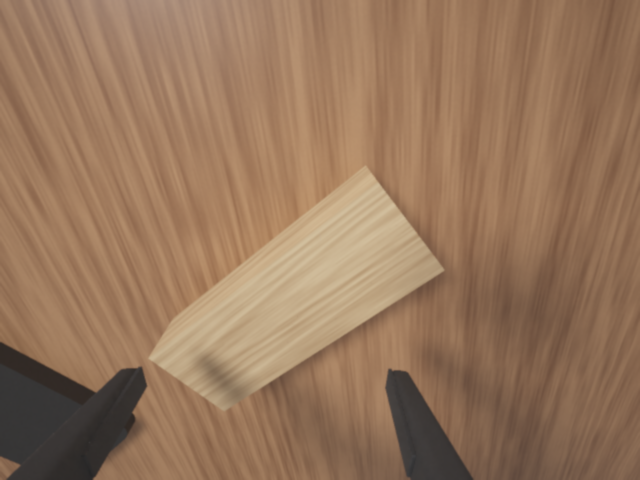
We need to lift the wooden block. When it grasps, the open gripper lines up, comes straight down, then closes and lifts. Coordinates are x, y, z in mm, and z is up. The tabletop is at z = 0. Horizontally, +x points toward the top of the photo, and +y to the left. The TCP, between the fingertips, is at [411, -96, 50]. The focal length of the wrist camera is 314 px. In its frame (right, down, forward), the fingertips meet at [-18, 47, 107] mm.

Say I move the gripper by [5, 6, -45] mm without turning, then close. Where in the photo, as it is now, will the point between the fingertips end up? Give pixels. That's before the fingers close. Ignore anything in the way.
[265, 289]

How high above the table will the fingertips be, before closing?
5 mm

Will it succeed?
No

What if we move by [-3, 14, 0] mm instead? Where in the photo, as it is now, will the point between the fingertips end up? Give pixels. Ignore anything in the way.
[227, 382]

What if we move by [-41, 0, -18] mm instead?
[279, 410]

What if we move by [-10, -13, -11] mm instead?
[306, 370]

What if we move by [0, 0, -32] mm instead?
[277, 317]

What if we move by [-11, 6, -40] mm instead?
[268, 325]

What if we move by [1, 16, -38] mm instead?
[243, 307]

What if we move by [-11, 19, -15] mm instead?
[226, 368]
